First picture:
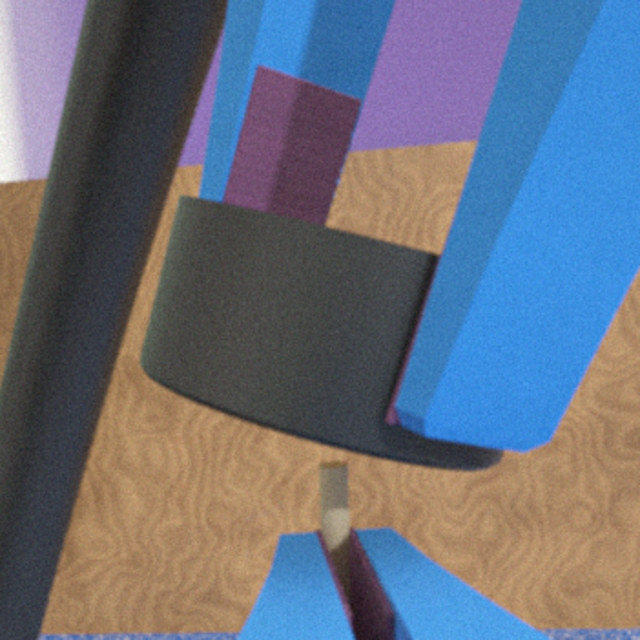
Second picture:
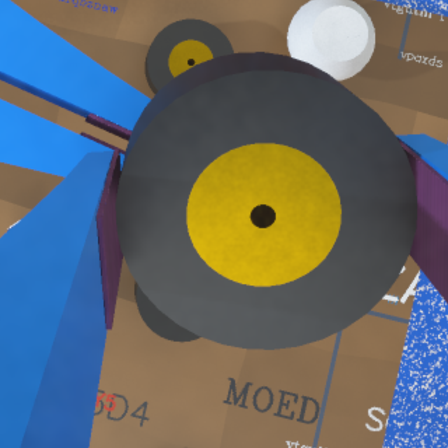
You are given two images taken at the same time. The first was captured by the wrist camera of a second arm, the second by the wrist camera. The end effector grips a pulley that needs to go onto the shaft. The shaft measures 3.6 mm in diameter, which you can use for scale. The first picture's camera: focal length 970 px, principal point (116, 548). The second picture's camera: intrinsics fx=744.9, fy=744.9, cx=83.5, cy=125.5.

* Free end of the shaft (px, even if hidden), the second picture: (242, 190)
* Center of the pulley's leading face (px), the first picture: (313, 411)

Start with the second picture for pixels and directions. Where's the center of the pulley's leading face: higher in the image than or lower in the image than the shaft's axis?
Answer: Higher

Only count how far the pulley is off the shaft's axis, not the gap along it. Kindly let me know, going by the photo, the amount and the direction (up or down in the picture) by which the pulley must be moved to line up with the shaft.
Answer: Down, 2.6 mm

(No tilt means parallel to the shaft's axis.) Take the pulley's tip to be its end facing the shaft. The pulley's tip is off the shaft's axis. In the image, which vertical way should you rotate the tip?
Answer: Down

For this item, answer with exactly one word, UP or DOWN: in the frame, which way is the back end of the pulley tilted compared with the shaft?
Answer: DOWN
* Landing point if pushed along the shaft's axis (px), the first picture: (315, 468)
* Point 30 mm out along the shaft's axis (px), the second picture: (284, 191)
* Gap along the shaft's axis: 0.0072 m

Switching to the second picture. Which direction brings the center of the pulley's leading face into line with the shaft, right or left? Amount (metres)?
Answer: Right, 0.0002 m
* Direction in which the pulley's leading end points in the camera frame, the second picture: [0.11, -0.23, 0.97]
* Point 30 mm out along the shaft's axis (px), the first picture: (326, 214)

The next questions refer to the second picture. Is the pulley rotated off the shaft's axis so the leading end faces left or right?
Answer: Right

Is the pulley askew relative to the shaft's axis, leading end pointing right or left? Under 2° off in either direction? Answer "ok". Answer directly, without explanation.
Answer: Right
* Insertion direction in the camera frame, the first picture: [0.10, 0.94, 0.32]
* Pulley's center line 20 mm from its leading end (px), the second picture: (262, 215)
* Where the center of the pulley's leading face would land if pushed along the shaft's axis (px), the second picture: (241, 177)
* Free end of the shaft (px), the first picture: (333, 464)
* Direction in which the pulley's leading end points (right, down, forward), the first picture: [-0.23, 0.92, 0.32]
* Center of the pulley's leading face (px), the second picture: (249, 176)

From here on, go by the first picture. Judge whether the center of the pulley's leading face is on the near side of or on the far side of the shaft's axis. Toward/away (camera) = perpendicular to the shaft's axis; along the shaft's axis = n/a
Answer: Near side
